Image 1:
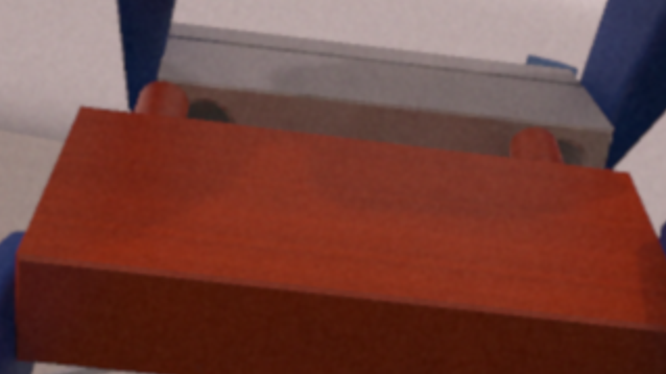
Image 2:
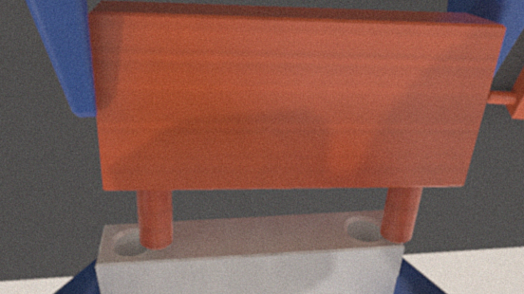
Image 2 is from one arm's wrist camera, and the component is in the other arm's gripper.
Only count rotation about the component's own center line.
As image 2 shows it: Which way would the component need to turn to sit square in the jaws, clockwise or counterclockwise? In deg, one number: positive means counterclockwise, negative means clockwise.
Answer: 9

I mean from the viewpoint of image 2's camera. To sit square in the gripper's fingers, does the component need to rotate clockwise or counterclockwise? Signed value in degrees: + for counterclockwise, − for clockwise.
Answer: 9
